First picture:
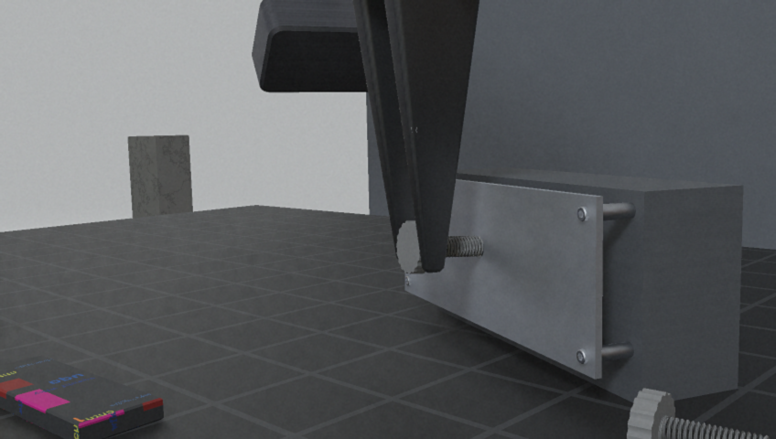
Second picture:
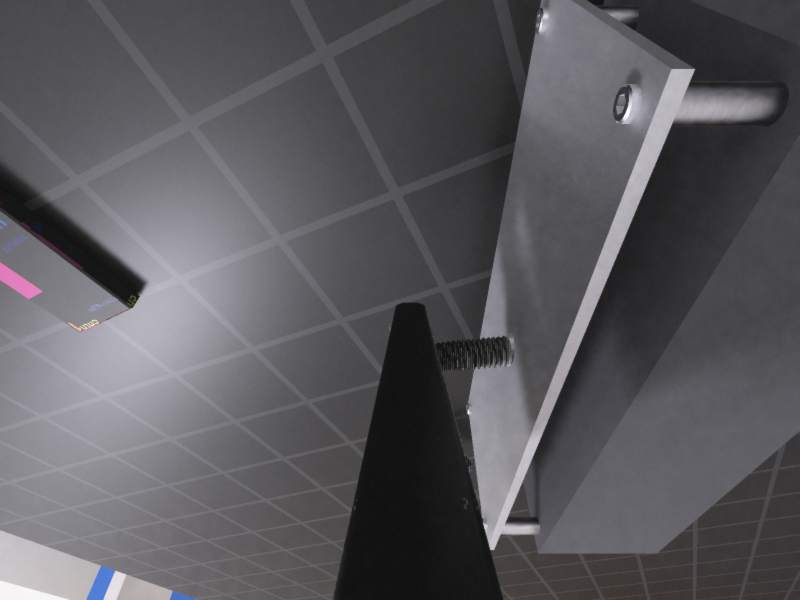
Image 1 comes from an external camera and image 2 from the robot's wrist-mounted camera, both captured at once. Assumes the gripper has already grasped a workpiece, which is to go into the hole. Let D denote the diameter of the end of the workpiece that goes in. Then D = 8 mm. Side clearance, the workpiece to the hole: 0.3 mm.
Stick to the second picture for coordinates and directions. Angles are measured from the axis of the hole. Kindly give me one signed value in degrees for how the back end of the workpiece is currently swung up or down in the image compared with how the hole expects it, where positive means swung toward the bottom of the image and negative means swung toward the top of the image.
+5°
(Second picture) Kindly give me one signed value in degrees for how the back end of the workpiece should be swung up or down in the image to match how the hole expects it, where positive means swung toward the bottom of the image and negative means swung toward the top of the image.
-5°
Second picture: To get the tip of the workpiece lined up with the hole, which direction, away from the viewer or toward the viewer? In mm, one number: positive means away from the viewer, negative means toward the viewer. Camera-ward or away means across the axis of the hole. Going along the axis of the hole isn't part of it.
-0.4
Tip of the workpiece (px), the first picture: (478, 246)
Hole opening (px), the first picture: (478, 247)
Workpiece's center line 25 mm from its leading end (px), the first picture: (419, 247)
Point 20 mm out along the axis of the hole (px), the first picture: (430, 251)
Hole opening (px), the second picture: (510, 346)
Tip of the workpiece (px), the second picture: (508, 351)
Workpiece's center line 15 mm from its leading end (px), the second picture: (449, 356)
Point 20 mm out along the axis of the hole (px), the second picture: (431, 346)
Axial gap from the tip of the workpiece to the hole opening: 0.5 mm
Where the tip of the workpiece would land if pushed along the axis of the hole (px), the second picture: (509, 351)
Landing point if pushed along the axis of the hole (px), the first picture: (479, 245)
